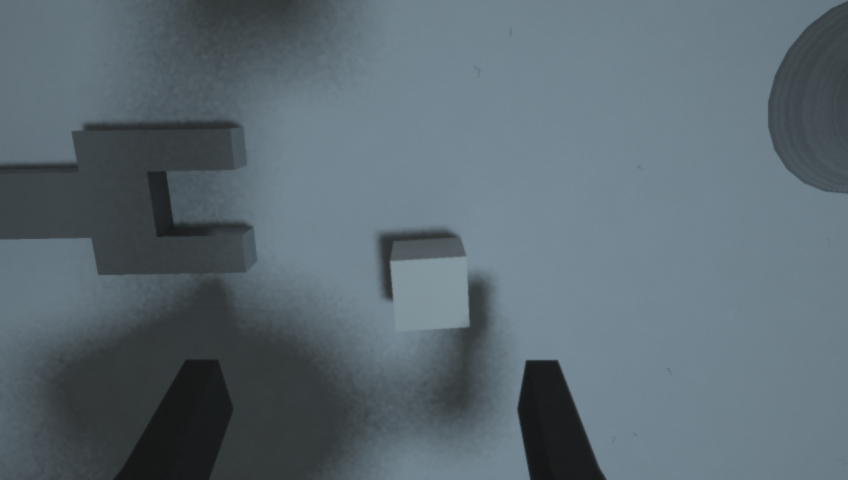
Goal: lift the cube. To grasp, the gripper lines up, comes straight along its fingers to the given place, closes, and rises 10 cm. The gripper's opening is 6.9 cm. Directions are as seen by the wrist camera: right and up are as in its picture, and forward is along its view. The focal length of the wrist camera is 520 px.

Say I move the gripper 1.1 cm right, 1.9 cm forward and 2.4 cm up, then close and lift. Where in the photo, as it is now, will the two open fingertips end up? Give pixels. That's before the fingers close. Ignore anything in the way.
[292, 275] and [547, 276]

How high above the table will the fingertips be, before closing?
1.7 cm

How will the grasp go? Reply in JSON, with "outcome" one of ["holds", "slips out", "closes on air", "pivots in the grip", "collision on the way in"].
{"outcome": "holds"}

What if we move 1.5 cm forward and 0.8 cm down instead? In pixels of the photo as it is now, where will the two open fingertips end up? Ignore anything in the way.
[248, 399] and [510, 399]

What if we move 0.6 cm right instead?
[251, 385] and [546, 385]
